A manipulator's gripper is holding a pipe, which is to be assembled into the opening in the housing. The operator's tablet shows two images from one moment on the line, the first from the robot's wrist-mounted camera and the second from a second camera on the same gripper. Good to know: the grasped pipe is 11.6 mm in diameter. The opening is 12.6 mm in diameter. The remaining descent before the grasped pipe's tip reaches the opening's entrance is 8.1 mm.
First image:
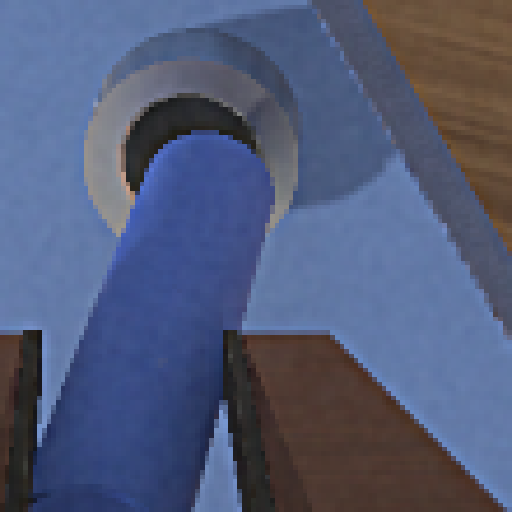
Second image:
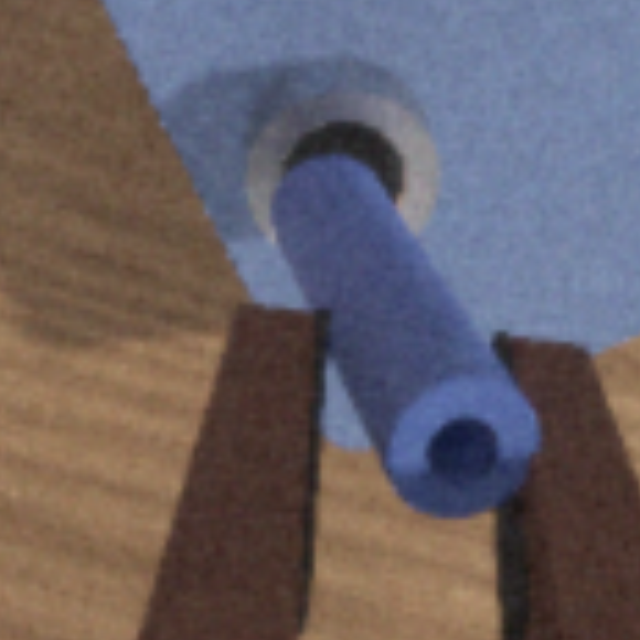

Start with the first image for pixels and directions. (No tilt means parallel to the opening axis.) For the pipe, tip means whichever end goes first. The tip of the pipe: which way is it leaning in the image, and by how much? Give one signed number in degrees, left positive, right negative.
-4.5°

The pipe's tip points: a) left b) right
b

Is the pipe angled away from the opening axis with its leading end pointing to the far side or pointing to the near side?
Near side
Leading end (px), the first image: [209, 192]
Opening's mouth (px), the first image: [190, 162]
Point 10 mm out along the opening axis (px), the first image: [184, 199]
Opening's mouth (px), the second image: [343, 181]
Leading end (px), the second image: [328, 211]
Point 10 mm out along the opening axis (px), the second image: [351, 221]
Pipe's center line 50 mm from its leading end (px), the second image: [446, 421]
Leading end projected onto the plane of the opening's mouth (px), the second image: [322, 179]
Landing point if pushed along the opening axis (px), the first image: [213, 162]

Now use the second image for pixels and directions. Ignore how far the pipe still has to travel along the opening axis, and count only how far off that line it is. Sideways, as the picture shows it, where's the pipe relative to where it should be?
Too far left

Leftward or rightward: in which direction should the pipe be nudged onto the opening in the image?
Rightward
